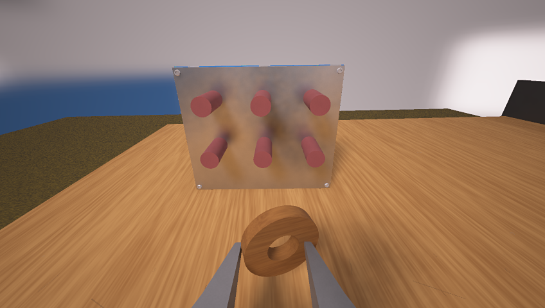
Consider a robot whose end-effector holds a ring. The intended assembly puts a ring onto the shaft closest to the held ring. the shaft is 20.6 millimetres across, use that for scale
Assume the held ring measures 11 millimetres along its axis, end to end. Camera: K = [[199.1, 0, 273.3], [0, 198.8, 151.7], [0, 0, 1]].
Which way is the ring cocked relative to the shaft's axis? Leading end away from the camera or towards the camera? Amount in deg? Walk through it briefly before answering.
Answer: Leading end at (277, 235)
10 mm back along its center line: (283, 247)
If it were straight, that would be at (278, 247)
The difference has a component of 0.1 px away from the camera
At about 1.14 px/mm, that's 0.1 / 1.14 = 0.1 mm
Its tail end leans asin(0.1 / 10) = 1° that way, so its leading end points towards the camera
Answer: towards, 1 degree

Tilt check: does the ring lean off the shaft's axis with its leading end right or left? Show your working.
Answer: Leading end at (277, 235)
10 mm back along its center line: (283, 247)
If it were straight, that would be at (278, 247)
The difference has a component of 5.1 px right
At about 1.58 px/mm, that's 5.1 / 1.58 = 3.2 mm
Its tail end leans asin(3.2 / 10) = 19° that way, so its leading end points left
Answer: left

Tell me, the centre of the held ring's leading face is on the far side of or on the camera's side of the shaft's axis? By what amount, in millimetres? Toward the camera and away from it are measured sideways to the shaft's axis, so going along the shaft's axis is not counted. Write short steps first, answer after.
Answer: Leading end at (277, 235), shaft at (262, 159)
Gap along the axis ≈ 97.5 mm
Pushed straight on, it lands at (275, 167)
Its miss has a component of 6.8 px away from the camera
Scale that way ≈ 0.8 px/mm
Offset = 6.8 / 0.8 = 8.5 mm
Answer: far side, 8.5 mm
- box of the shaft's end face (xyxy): [253, 151, 271, 167]
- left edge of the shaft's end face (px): (253, 159)
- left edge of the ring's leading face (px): (240, 244)
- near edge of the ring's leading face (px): (279, 205)
